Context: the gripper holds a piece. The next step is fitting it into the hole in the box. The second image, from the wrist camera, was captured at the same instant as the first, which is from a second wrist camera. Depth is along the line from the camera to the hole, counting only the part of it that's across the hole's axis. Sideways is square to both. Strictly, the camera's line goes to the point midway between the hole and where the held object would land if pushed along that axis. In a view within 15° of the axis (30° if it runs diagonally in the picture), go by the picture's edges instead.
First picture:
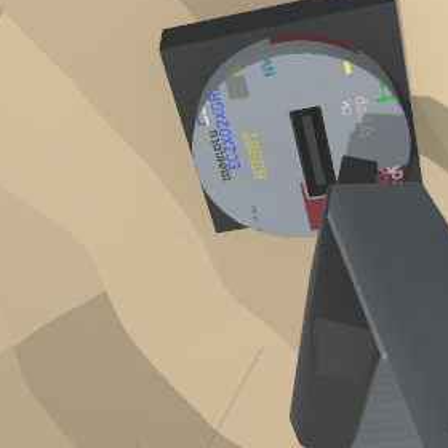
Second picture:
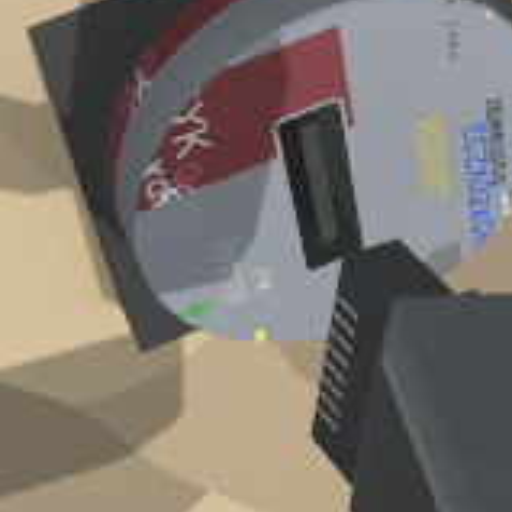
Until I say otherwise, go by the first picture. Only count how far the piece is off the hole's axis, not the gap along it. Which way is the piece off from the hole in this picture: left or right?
right
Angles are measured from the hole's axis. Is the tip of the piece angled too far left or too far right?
Too far right
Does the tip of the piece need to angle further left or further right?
Further left
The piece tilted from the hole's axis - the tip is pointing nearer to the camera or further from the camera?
Nearer
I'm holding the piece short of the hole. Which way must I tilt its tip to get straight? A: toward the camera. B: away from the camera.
B
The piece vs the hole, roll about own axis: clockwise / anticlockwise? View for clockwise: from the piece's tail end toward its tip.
Clockwise
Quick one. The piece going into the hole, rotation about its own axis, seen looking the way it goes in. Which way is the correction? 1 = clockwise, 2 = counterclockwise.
2
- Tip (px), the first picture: (349, 204)
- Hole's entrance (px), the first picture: (314, 153)
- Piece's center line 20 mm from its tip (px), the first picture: (343, 274)
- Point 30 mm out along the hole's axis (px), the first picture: (325, 235)
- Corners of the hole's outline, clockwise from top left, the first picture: (288, 111), (320, 105), (339, 192), (308, 197)
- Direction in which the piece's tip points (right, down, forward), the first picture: [0.21, -0.48, 0.85]
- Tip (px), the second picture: (352, 339)
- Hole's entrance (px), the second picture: (322, 189)
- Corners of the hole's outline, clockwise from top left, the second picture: (276, 124), (338, 99), (364, 248), (307, 272)
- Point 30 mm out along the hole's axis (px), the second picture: (445, 386)
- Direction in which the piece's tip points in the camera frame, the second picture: [-0.48, -0.48, 0.74]
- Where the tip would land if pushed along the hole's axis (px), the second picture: (275, 206)
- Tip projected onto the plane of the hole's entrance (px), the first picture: (339, 149)
